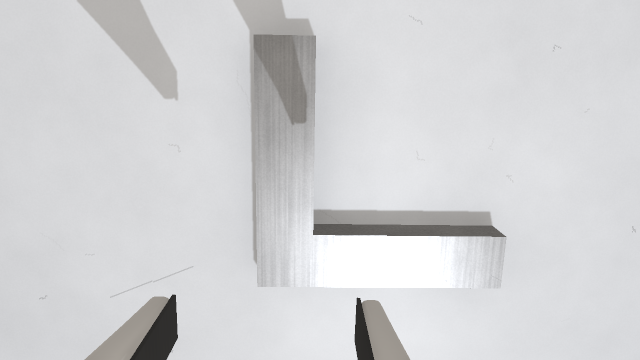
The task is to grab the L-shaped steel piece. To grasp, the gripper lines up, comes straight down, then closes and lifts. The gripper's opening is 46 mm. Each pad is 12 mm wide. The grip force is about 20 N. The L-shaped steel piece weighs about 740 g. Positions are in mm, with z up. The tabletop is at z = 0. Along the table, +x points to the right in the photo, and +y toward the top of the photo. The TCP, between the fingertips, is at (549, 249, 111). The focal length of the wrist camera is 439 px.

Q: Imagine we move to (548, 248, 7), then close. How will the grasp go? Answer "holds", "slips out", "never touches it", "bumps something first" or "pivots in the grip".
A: holds
